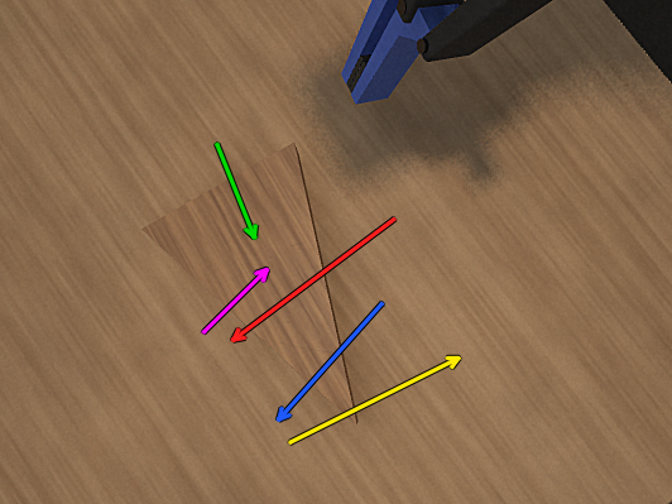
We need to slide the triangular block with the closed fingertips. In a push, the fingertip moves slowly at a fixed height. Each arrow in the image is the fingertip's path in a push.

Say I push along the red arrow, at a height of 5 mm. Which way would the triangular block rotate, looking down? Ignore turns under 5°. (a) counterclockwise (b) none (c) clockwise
c
